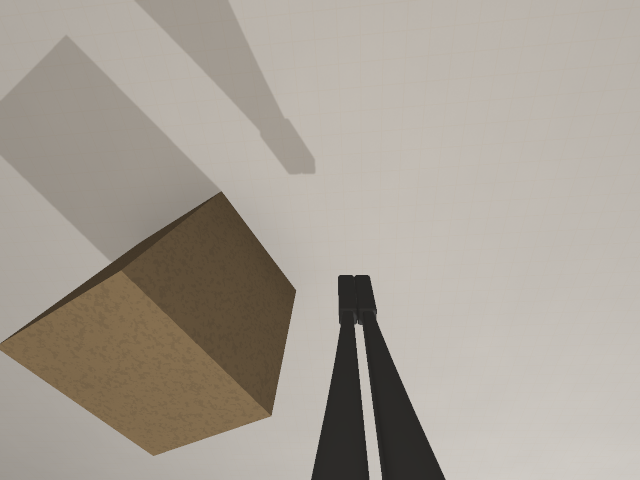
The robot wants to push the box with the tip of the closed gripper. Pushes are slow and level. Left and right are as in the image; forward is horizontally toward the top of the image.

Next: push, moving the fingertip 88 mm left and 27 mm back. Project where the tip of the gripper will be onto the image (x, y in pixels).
(189, 318)

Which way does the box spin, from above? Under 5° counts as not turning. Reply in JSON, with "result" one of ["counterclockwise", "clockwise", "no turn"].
{"result": "no turn"}

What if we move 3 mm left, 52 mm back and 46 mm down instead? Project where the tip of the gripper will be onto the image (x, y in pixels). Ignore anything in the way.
(341, 304)

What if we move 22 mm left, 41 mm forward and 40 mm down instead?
(312, 179)

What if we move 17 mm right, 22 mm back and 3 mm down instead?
(383, 313)

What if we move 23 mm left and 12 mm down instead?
(308, 268)

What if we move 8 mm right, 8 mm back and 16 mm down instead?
(366, 278)

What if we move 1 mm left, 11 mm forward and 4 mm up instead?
(352, 266)

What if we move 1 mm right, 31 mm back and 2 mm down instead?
(352, 326)

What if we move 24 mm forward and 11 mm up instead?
(358, 250)
